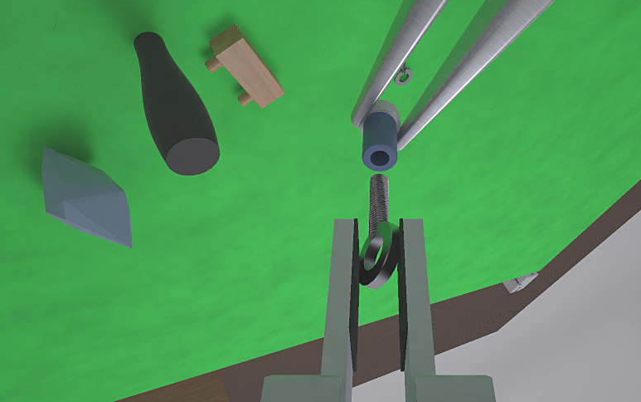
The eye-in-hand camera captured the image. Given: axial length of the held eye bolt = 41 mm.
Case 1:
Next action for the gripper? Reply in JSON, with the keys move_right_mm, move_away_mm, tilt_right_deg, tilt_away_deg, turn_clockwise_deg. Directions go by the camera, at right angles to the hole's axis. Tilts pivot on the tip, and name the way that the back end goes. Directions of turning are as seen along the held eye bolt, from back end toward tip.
{"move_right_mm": 0.2, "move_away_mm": 0.0, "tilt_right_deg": 0, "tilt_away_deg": 0, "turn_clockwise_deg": 0}

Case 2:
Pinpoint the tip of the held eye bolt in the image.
[379, 180]

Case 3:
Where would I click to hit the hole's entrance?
[379, 158]

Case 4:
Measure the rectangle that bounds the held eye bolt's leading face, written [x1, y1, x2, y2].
[370, 173, 388, 186]

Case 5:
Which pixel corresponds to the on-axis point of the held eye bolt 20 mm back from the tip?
[378, 225]

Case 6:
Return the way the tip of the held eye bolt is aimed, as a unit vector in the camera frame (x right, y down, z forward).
[0.00, -0.75, 0.66]

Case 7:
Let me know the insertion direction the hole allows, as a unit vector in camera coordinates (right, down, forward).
[0.00, -0.75, 0.66]

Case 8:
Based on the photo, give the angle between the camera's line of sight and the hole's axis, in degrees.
38°

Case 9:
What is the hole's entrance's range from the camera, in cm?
16.1 cm

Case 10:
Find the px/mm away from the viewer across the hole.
2.4

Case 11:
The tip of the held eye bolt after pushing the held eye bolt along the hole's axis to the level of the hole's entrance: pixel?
[379, 158]

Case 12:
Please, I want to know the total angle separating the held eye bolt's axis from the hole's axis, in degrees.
0°
